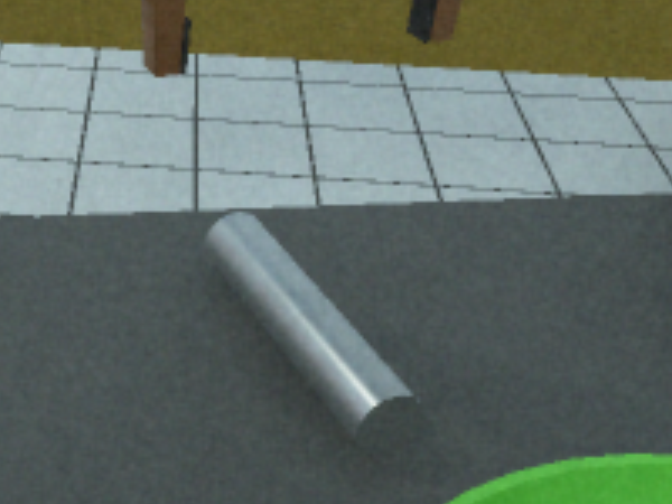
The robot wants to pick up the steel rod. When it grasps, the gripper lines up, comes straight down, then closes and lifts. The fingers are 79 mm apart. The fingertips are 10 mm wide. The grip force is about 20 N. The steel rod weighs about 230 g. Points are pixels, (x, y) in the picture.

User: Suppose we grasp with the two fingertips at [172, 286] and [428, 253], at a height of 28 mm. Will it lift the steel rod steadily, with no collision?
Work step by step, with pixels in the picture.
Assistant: Way in: clear.
Between the pads: nothing. They close 8 mm short of it.
Answer: No.
